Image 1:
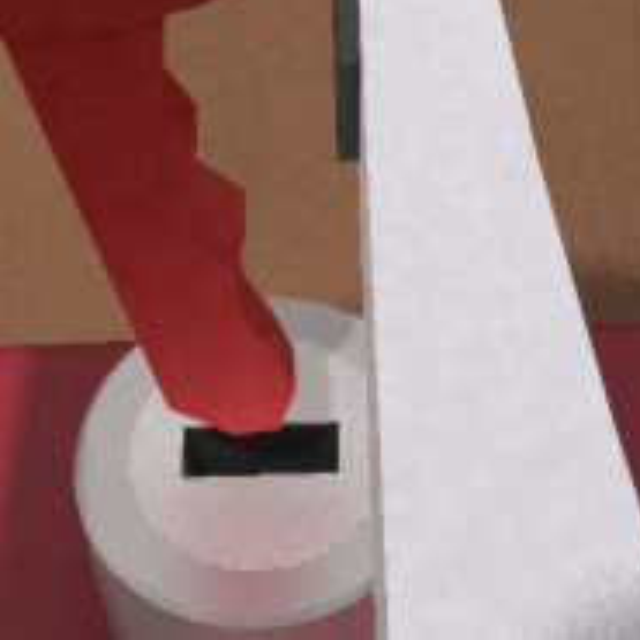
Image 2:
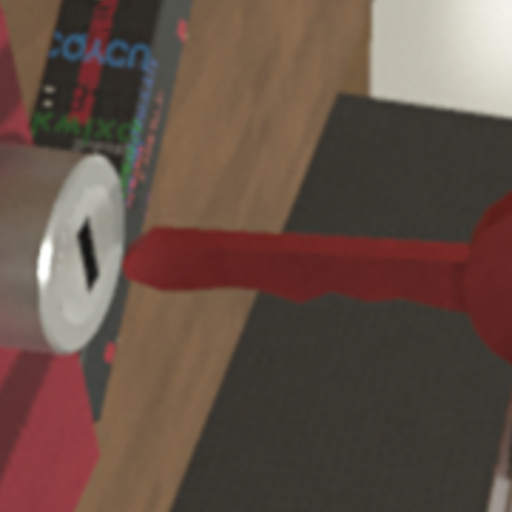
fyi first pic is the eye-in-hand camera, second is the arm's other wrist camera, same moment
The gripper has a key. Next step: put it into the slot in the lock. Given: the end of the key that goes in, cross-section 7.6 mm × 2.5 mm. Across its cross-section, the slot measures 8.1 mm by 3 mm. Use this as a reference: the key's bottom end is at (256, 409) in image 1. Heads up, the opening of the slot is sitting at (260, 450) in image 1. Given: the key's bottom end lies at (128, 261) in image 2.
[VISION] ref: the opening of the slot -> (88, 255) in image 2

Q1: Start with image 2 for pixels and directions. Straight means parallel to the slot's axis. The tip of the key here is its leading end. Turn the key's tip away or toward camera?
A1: toward

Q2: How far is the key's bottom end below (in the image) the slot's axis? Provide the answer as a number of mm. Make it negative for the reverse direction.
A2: 0.1

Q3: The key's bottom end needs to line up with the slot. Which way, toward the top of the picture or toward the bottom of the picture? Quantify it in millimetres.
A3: up, 0.1 mm

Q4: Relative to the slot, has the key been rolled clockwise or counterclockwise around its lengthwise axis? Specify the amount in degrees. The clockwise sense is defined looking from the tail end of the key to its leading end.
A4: counterclockwise, 1.7°

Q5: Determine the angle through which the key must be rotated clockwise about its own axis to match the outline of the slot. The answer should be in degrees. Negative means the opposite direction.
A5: 1.7
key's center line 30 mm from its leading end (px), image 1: (106, 45)
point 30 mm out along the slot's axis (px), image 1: (196, 78)
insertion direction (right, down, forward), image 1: [0.09, 0.72, 0.68]
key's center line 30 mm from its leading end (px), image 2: (435, 279)
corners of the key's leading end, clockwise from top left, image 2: (129, 244), (135, 260), (126, 278), (120, 261)
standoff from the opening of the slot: 3.8 mm
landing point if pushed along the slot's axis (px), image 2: (88, 256)
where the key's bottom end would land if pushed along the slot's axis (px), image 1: (263, 450)
